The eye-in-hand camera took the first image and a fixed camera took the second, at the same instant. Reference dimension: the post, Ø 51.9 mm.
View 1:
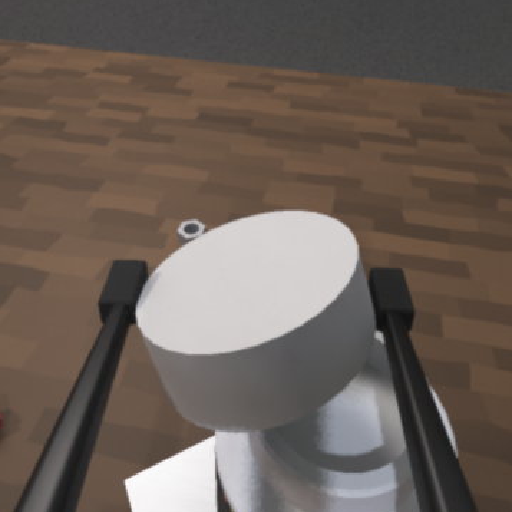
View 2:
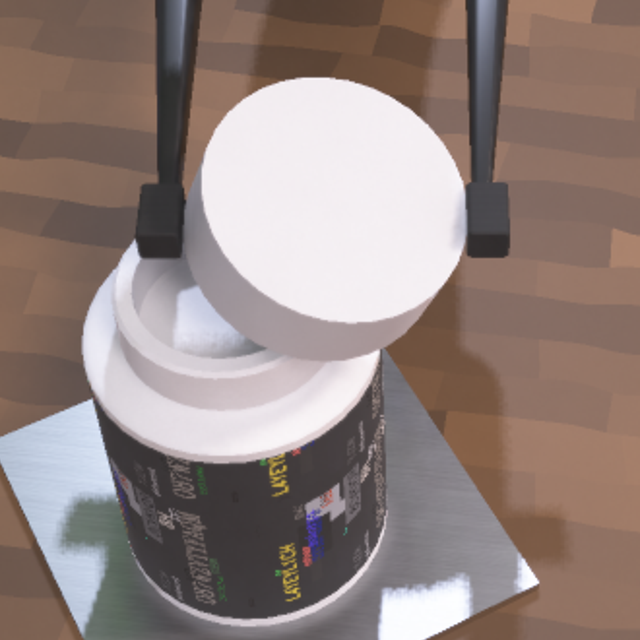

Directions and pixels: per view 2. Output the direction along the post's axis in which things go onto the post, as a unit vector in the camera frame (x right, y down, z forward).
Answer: [-0.01, 0.61, 0.79]
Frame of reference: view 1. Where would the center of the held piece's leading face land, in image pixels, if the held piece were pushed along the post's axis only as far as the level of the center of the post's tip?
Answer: (266, 378)
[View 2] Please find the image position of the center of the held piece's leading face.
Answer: (312, 240)
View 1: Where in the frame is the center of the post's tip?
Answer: (340, 389)
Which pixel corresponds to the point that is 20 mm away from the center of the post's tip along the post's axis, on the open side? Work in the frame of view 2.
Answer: (217, 225)
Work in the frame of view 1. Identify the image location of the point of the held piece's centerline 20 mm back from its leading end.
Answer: (247, 272)
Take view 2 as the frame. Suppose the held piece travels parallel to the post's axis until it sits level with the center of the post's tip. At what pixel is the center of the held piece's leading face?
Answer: (316, 291)
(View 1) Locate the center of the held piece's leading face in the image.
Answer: (268, 336)
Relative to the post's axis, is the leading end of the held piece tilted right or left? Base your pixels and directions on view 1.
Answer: Right
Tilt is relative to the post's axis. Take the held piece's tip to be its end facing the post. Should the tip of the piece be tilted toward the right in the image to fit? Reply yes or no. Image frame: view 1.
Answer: no
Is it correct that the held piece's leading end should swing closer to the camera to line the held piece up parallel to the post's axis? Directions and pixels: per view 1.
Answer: No
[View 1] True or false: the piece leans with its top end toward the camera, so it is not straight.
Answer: False
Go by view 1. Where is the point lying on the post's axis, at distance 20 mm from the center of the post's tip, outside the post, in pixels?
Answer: (348, 341)
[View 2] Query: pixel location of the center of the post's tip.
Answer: (225, 283)
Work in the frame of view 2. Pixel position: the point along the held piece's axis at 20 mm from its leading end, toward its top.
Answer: (336, 198)
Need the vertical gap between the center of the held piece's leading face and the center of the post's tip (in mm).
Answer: 18 mm
